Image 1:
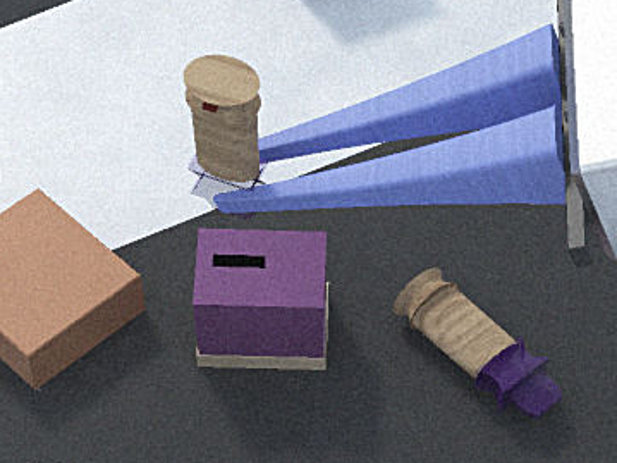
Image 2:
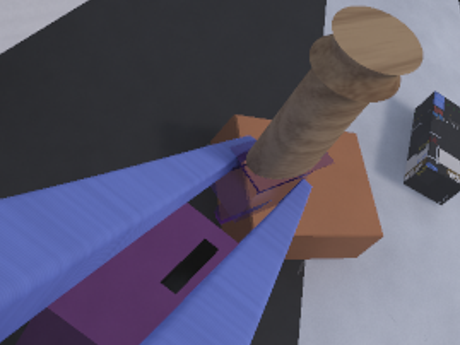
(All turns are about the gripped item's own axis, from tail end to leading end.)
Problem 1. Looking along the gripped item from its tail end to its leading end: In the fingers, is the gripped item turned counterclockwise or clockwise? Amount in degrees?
Clockwise, 20 degrees
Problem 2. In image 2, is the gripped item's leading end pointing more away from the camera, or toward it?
Away
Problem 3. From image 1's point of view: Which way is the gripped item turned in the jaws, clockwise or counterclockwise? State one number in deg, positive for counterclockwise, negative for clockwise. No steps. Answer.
-20
